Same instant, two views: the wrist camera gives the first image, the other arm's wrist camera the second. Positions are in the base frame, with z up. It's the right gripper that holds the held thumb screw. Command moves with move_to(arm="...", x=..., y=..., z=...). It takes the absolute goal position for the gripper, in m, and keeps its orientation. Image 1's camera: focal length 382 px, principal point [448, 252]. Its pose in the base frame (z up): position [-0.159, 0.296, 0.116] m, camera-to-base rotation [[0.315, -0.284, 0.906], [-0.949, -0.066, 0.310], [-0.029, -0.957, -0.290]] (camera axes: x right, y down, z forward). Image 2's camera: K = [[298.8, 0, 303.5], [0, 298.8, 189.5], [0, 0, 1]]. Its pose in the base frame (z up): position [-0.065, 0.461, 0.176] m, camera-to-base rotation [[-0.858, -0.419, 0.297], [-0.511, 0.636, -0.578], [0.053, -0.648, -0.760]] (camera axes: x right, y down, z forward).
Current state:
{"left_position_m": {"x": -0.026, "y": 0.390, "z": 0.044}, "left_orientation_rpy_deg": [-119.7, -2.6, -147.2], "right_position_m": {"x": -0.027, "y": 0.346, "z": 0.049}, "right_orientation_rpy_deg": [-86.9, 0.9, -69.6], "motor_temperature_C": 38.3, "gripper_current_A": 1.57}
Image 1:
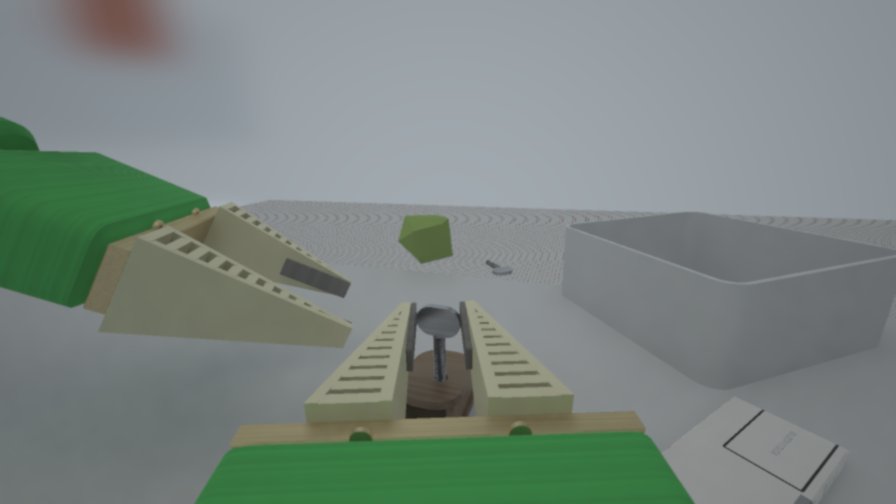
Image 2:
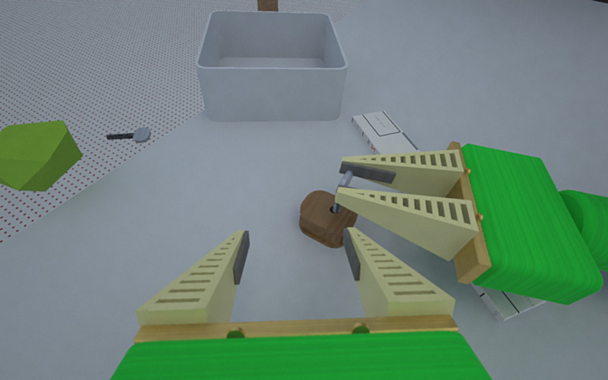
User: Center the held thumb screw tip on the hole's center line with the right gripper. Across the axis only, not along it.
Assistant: move_to(arm="right", x=-0.026, y=0.346, z=0.049)
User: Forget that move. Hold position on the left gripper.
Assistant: move_to(arm="left", x=-0.026, y=0.390, z=0.044)
